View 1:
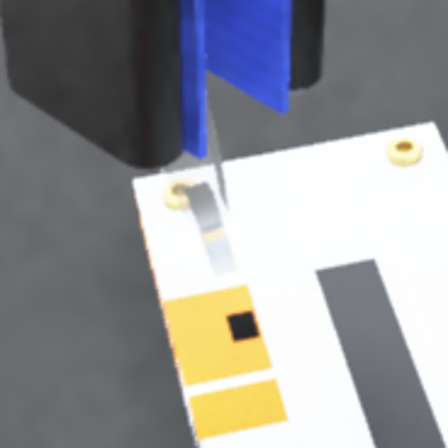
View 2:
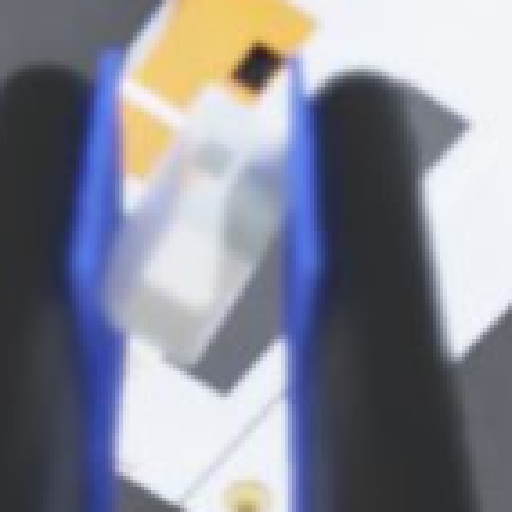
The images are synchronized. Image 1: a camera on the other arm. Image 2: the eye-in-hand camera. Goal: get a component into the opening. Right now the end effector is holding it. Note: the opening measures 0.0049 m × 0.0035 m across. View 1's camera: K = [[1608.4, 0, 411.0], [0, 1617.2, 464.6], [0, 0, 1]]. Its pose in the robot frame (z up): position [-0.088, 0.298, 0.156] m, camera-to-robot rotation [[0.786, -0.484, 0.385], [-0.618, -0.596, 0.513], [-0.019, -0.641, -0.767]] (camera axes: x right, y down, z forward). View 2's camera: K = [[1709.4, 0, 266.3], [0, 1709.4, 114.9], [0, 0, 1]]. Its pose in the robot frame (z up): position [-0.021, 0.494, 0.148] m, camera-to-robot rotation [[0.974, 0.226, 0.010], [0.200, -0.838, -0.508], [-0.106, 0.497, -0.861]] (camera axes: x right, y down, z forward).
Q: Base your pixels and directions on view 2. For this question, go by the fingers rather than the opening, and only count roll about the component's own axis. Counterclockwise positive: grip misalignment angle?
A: -31°
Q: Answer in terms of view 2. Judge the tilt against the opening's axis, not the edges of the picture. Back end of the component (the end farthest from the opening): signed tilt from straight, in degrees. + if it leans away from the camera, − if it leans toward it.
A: -21°
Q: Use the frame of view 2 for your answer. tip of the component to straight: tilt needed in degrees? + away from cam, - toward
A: -21°
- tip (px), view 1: [224, 268]
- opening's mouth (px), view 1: [243, 326]
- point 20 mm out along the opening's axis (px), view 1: [225, 199]
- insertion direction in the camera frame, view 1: [0.02, 0.64, 0.77]
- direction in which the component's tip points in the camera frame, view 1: [0.23, 0.82, 0.53]
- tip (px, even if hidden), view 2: [224, 128]
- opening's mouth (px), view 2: [257, 68]
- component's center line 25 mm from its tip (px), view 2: [208, 191]
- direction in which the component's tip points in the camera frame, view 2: [0.02, -0.16, 0.99]
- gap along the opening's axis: 1.07 cm
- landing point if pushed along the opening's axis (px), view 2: [239, 66]
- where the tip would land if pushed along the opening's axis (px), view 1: [233, 333]
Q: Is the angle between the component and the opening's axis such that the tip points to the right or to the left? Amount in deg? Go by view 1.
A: 9 deg right
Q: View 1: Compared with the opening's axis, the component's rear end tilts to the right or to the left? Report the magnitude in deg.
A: 9 deg left
